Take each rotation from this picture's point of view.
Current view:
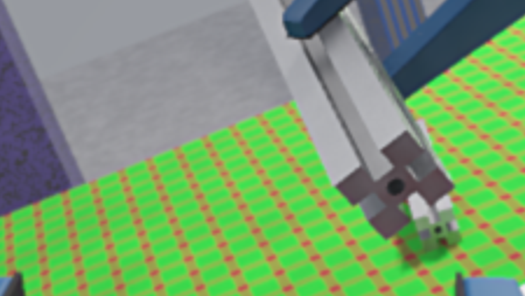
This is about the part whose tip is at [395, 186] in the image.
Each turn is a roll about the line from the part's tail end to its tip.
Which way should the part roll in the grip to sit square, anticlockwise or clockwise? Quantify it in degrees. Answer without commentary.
clockwise, 18°
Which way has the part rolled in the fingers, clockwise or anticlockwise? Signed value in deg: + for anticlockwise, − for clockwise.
18
